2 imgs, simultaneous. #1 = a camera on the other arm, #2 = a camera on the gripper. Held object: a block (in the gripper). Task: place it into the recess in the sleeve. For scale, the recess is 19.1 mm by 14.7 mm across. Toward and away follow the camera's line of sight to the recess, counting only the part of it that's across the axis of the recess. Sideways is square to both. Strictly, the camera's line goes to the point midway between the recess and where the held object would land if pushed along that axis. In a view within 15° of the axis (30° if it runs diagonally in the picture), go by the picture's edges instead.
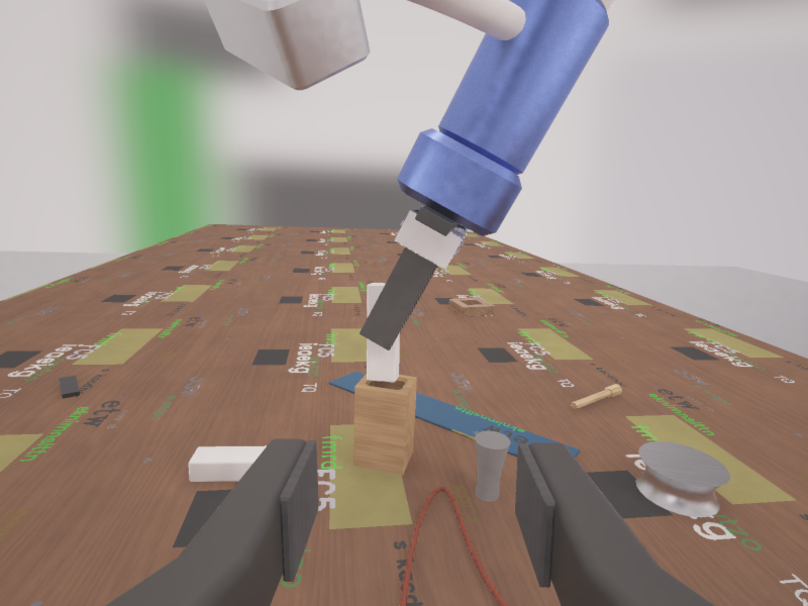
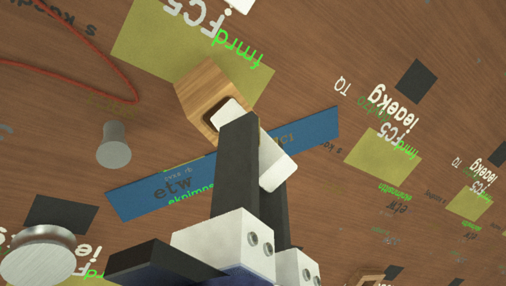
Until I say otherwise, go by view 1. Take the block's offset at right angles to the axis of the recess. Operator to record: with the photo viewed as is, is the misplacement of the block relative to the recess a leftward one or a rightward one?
Leftward

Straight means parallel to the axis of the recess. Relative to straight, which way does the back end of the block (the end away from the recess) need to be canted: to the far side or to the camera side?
Camera side
